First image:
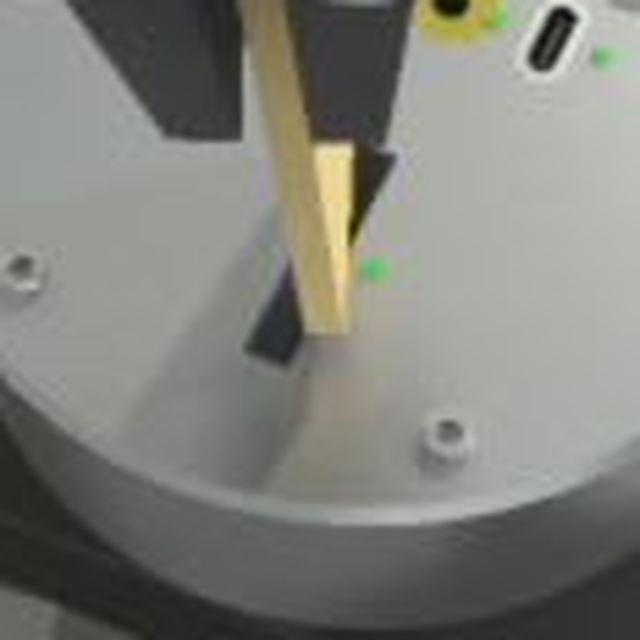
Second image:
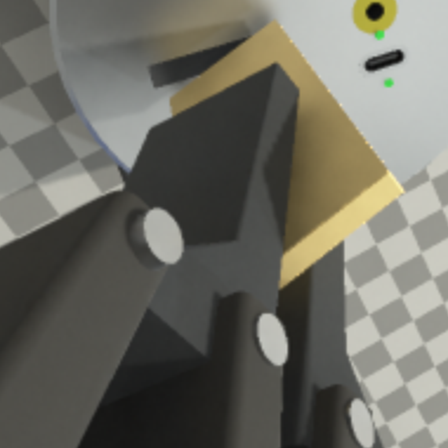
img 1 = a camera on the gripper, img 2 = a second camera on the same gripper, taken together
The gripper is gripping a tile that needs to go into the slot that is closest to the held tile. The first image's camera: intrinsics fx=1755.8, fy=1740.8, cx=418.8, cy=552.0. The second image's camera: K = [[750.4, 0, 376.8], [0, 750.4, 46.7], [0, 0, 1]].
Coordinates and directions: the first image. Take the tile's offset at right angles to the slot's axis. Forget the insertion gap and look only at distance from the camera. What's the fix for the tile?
Move it toward the camera.

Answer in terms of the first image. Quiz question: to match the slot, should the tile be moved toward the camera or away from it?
Toward it

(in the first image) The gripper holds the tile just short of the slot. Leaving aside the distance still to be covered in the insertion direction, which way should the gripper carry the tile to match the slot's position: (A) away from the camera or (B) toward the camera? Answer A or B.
B

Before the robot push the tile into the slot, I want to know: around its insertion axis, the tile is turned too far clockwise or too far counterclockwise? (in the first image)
Too far counterclockwise

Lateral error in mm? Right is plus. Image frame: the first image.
1 mm

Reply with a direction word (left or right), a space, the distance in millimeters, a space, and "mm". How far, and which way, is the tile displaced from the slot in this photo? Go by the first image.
right 1 mm

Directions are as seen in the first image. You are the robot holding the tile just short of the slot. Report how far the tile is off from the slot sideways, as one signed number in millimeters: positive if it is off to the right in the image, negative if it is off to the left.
+1 mm
